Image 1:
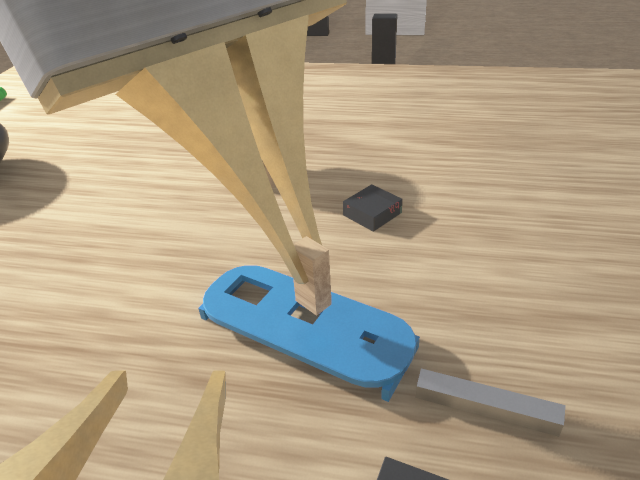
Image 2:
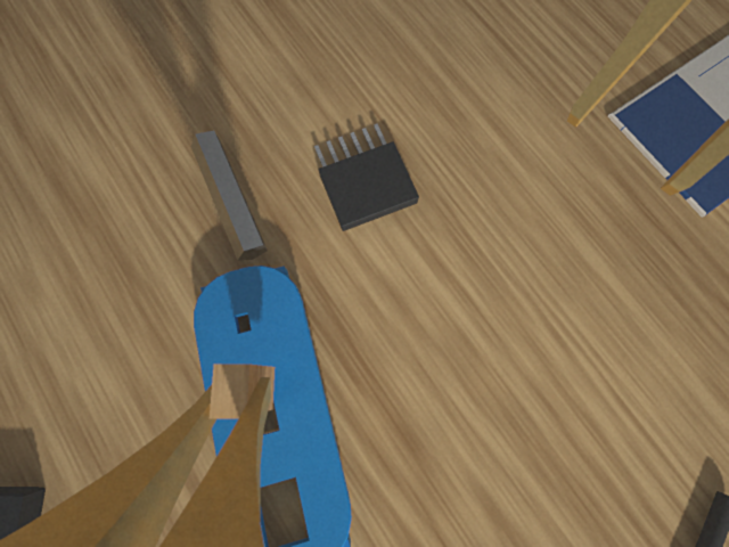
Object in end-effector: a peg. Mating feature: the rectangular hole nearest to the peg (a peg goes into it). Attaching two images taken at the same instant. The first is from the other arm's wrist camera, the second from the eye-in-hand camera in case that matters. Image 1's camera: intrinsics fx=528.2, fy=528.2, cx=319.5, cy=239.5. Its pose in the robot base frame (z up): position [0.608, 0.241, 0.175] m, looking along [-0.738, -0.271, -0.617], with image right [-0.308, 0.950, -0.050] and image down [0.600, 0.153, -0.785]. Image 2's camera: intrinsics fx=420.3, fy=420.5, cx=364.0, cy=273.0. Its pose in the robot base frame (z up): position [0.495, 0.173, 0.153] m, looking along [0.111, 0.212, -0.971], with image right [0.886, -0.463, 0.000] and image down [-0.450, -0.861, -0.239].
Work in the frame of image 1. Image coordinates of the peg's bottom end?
(313, 302)

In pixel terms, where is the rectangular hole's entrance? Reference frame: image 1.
(305, 312)

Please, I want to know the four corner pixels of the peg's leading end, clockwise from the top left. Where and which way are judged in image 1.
(295, 300), (310, 290), (331, 304), (316, 315)

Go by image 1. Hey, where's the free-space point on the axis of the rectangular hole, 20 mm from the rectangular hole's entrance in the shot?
(302, 277)

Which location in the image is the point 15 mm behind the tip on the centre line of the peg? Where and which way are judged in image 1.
(311, 274)

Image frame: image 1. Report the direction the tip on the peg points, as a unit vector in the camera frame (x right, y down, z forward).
[0.05, 0.79, 0.62]

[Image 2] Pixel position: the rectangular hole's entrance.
(261, 413)

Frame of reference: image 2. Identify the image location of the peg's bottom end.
(259, 387)

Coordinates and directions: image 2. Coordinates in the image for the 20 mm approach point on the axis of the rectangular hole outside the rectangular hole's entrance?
(243, 420)

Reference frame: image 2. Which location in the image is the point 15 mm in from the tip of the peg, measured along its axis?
(245, 389)

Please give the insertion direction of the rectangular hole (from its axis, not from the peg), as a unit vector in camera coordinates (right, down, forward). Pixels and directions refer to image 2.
[0.00, 0.24, 0.97]

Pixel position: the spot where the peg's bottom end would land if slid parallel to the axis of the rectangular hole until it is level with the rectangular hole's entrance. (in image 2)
(269, 386)

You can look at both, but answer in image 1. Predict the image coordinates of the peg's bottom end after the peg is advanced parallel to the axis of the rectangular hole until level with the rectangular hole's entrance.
(315, 324)

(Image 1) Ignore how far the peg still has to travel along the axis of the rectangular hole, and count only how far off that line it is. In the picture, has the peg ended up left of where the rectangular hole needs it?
No

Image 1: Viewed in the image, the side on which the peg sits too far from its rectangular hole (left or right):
Right

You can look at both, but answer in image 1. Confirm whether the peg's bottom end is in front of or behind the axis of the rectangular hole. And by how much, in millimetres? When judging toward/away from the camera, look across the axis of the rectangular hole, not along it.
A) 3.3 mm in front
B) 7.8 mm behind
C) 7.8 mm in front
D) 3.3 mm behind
C

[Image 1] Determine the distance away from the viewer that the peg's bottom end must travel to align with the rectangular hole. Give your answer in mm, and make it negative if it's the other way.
7.8

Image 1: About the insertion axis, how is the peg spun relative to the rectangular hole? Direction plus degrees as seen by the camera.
CW 15°

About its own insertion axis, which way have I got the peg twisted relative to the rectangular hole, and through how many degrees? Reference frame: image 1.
Clockwise, through 15 degrees.

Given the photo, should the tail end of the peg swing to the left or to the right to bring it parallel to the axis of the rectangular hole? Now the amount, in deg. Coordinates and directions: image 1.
0 deg

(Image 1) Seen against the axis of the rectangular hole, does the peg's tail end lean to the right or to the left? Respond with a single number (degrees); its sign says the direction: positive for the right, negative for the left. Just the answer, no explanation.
0

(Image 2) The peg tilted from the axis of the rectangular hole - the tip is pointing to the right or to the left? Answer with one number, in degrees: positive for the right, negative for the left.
0
